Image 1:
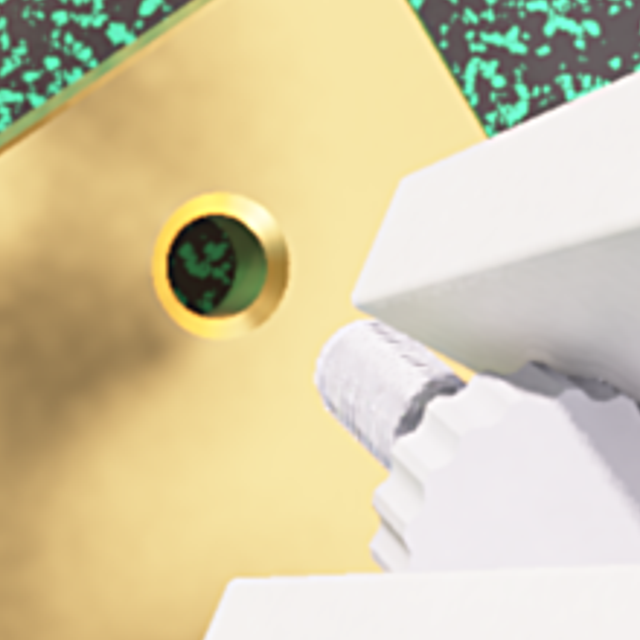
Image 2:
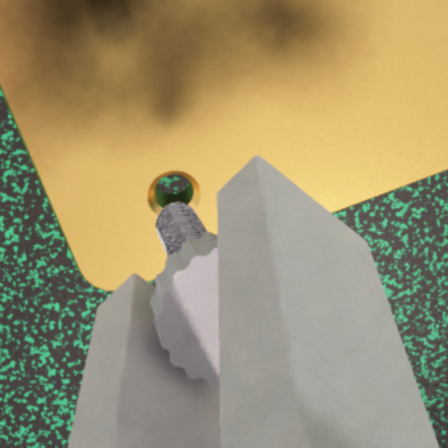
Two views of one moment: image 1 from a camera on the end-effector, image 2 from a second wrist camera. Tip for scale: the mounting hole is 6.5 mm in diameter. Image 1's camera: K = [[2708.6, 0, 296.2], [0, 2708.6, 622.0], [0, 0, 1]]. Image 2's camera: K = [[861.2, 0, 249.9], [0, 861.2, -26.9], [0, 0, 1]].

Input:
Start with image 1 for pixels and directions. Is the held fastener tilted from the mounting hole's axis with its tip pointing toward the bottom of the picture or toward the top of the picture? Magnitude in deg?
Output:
12° up
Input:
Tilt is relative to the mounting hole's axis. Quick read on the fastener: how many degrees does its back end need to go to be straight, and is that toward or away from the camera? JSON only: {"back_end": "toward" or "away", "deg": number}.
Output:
{"back_end": "away", "deg": 3}
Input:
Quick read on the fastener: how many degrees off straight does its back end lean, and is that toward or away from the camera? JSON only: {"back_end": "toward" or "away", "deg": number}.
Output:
{"back_end": "toward", "deg": 3}
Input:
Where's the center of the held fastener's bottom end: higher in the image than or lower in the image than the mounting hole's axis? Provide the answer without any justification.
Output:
lower
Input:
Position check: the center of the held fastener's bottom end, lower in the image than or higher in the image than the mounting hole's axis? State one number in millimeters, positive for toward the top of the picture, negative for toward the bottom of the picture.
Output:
-5.1
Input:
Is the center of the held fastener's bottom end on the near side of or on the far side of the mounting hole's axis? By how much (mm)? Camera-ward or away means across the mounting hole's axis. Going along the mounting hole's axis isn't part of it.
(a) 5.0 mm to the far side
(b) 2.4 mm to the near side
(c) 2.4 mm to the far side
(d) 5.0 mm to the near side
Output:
c
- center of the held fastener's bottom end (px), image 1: (367, 372)
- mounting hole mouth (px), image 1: (222, 266)
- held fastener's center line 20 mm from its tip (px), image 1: (482, 479)
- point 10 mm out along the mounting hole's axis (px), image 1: (275, 268)
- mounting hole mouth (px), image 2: (174, 195)
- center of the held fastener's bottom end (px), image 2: (176, 222)
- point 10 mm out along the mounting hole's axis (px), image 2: (177, 225)
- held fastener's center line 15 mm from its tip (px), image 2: (197, 260)
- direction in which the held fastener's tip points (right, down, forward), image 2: [-0.25, -0.03, 0.97]
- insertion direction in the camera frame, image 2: [-0.13, -0.21, 0.97]
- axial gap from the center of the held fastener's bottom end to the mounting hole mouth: 19.7 mm
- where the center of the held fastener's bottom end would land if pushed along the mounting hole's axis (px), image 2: (170, 162)
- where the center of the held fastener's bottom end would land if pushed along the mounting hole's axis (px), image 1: (252, 356)
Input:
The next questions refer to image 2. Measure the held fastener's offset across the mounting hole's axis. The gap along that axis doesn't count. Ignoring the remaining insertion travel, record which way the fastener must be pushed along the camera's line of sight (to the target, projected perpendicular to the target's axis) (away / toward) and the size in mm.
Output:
Away, 5.7 mm
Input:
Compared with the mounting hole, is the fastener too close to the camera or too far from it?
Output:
Too close
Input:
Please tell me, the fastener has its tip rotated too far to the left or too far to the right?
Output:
Too far to the left.
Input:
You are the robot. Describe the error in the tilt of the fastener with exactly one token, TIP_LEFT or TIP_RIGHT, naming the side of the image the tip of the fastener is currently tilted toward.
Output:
TIP_LEFT
